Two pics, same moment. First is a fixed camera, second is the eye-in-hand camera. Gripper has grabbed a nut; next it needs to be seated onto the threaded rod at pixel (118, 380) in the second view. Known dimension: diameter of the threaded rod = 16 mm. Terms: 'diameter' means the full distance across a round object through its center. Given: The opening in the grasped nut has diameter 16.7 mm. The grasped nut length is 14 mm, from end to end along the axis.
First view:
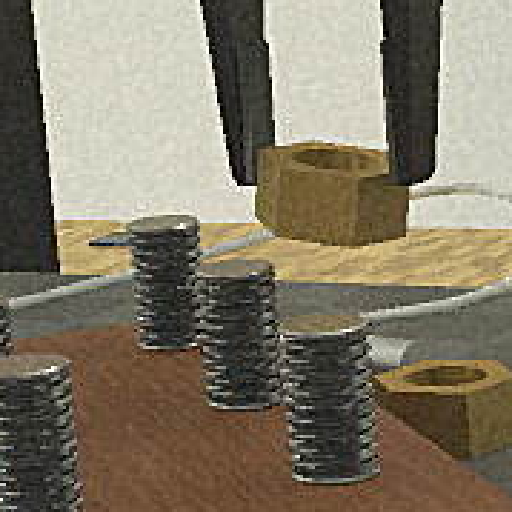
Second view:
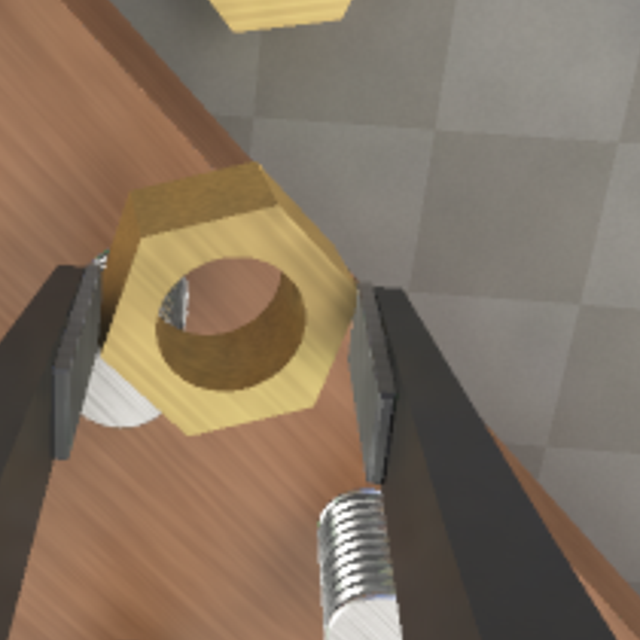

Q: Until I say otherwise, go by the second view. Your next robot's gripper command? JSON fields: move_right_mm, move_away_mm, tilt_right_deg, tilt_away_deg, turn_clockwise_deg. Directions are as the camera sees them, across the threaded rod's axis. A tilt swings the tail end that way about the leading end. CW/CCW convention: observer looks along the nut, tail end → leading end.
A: {"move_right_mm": -9.8, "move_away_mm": 19.0, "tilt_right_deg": -10, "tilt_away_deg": 1, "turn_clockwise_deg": 0}

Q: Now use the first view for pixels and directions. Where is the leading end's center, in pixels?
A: (328,227)

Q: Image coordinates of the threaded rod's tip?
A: (233,266)

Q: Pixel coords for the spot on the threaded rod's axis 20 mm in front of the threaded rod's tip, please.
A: (223,163)

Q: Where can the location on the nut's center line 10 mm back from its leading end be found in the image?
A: (333,177)

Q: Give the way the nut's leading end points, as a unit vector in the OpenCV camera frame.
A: [-0.03, 0.98, 0.21]

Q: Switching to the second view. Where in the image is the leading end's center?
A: (212,273)

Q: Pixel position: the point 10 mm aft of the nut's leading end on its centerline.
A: (226,311)

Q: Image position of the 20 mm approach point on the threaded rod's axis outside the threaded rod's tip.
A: (101,468)

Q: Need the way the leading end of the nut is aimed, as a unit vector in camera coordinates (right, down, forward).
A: [-0.11, -0.47, 0.88]

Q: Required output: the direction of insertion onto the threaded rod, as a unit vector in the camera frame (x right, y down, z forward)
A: [0.07, -0.48, 0.88]

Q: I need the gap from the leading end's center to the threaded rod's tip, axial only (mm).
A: 4 mm

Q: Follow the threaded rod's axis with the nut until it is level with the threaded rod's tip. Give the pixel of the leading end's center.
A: (213,258)

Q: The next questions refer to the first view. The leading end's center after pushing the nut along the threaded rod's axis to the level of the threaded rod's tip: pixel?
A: (330,248)
